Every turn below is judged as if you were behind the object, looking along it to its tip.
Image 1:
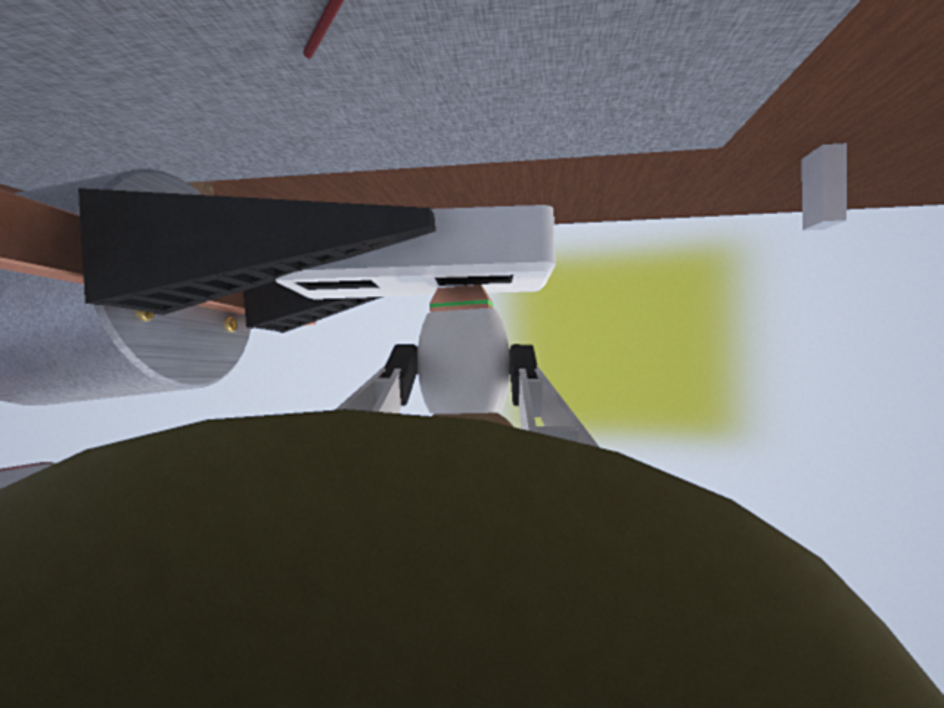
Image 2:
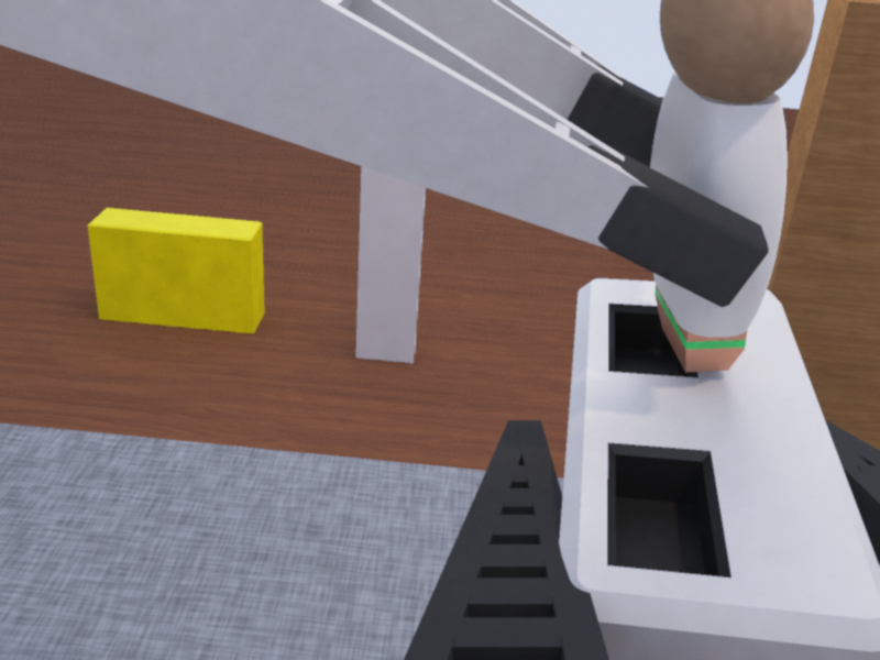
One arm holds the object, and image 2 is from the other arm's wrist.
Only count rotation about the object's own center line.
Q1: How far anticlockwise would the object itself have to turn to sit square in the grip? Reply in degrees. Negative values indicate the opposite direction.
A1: -11

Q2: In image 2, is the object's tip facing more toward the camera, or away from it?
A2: away
